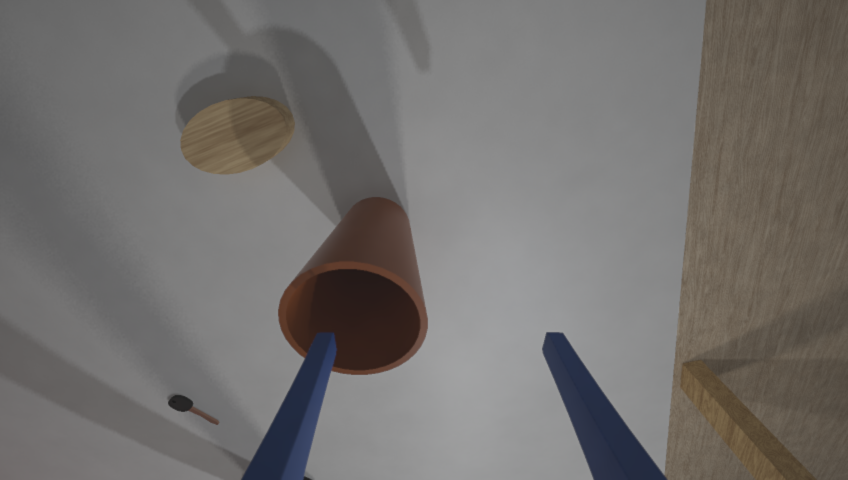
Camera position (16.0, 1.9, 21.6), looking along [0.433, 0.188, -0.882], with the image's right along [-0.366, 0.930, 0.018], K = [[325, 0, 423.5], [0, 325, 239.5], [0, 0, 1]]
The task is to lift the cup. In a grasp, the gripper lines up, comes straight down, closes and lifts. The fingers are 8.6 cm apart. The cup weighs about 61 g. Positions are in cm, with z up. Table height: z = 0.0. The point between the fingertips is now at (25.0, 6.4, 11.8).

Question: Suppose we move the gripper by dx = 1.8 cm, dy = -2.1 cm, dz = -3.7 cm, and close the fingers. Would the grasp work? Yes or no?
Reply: No

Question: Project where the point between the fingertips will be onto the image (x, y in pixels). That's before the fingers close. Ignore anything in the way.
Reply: (385, 301)

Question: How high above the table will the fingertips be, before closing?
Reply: 8.1 cm

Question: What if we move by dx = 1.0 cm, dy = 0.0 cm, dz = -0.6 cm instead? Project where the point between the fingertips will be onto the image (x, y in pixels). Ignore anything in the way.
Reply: (430, 347)

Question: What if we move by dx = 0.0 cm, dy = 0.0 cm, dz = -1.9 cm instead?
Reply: (437, 310)
